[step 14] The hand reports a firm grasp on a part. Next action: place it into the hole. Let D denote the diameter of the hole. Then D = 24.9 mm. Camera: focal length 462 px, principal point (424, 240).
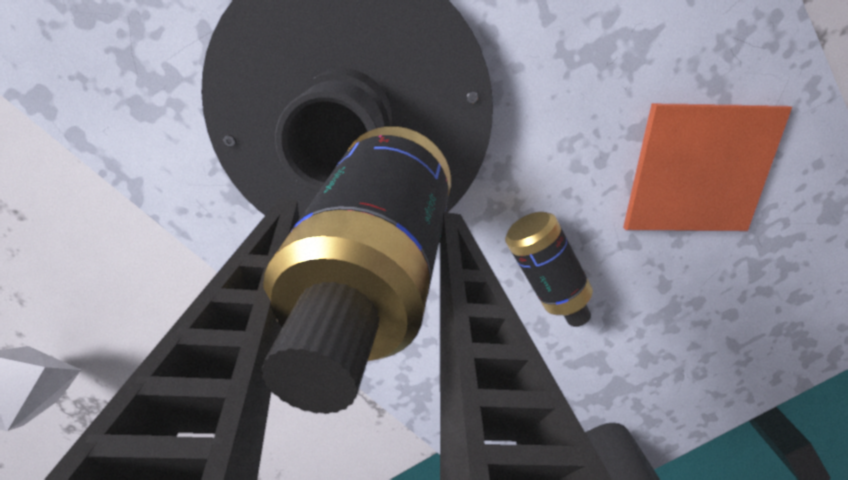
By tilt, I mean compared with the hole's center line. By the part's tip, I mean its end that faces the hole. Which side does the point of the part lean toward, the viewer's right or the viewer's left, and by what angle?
The viewer's right, 10°
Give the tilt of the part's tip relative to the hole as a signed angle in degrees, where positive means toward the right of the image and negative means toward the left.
+10°
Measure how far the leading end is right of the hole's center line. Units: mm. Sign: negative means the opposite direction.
21.6
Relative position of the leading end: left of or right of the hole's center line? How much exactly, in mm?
Right, 21.6 mm
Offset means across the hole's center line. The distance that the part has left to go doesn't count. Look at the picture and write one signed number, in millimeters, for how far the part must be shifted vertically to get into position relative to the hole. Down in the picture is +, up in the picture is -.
+2.8 mm
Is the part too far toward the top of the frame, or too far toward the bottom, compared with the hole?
Too far toward the top
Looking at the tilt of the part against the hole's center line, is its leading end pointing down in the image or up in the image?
Up
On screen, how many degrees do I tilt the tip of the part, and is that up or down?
8°, down
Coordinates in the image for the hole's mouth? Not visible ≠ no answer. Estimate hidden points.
(328, 144)
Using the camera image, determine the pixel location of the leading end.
(398, 175)
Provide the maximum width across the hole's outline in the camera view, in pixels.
87 px
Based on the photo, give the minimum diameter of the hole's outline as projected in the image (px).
79 px
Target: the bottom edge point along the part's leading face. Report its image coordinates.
(400, 213)
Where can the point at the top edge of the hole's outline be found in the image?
(324, 102)
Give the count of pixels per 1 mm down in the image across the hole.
3.3
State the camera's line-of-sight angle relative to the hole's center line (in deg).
17 degrees
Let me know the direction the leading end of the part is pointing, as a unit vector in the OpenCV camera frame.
[0.14, -0.55, 0.82]
